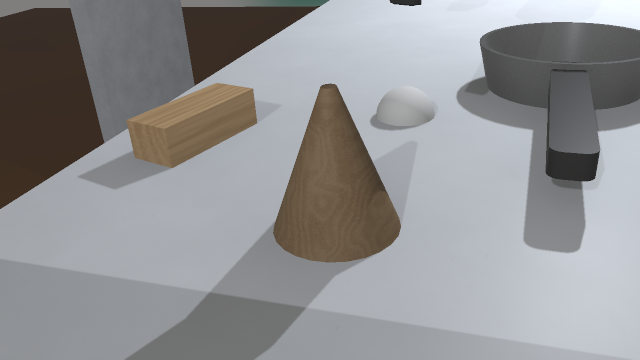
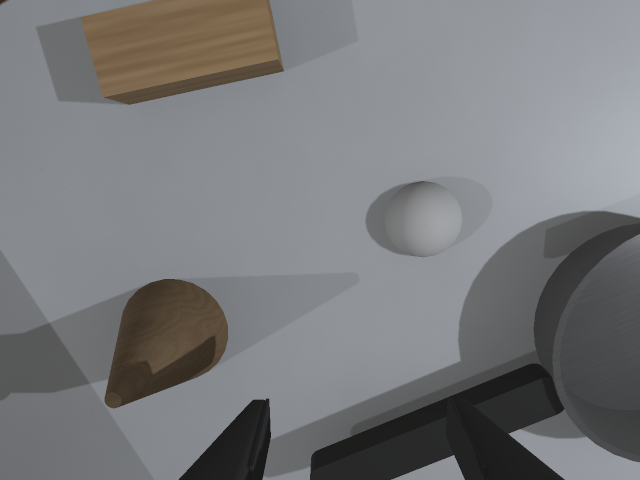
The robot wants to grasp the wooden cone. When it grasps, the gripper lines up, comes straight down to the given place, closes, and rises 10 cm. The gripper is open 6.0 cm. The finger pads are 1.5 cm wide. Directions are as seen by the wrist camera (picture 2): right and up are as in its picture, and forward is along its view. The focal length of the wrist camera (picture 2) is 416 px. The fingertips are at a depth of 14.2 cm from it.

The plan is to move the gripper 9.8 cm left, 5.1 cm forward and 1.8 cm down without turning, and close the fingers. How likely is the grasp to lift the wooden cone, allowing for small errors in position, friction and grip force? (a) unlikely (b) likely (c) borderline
a

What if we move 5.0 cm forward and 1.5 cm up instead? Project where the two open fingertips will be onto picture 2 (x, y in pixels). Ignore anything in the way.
[283, 339] and [413, 338]

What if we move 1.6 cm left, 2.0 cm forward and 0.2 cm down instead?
[235, 399] and [390, 398]
